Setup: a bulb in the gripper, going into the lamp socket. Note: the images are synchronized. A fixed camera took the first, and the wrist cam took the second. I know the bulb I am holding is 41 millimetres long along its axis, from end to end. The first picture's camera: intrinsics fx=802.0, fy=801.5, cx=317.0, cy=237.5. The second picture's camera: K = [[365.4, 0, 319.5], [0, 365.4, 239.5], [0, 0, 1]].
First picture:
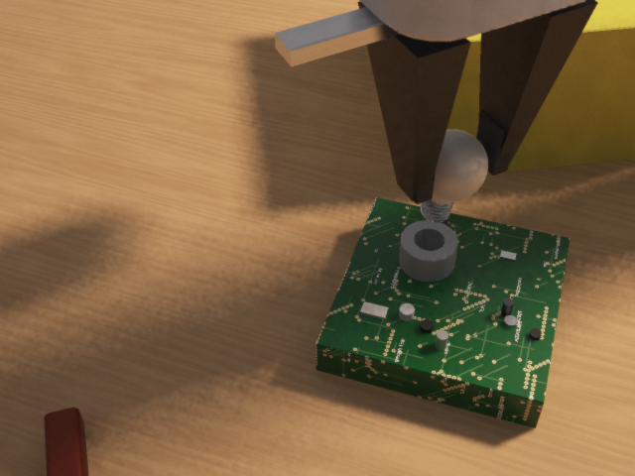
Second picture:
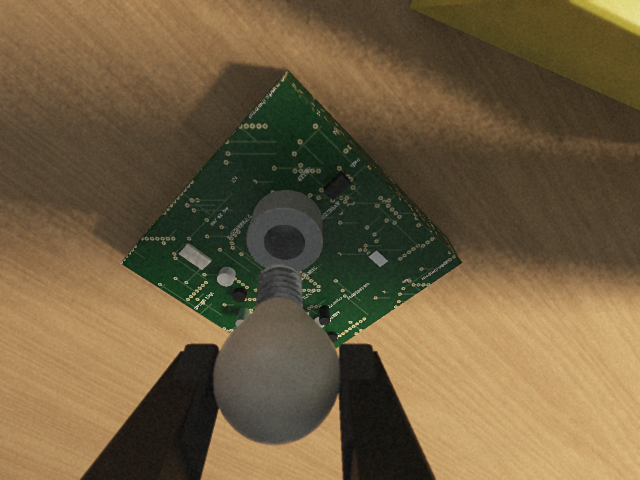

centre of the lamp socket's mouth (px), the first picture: (429, 239)
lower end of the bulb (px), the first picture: (434, 211)
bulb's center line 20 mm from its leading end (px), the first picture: (446, 178)
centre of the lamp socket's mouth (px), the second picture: (284, 242)
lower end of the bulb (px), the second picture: (280, 278)
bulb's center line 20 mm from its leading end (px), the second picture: (278, 343)
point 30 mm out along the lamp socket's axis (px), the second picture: (274, 310)
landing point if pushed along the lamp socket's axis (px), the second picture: (285, 245)
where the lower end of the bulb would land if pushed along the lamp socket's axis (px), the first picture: (430, 241)

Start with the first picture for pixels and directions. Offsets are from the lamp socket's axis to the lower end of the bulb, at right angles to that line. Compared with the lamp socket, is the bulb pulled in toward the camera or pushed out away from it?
Pulled in

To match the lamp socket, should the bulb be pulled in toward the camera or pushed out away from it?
Pushed out

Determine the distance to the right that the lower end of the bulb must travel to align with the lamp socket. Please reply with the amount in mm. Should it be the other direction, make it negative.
-1

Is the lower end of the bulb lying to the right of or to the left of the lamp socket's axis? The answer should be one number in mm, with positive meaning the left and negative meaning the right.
-1

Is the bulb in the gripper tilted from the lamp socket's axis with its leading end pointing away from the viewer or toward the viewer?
away

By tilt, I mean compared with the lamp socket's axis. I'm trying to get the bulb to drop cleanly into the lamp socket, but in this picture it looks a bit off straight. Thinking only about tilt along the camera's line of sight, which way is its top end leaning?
Toward the camera

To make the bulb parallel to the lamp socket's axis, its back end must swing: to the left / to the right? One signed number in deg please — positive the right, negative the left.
-9

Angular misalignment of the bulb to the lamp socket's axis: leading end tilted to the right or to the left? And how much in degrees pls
9° left

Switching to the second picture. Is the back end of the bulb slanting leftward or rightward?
It slants rightward.

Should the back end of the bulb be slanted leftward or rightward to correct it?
It should be slanted leftward.
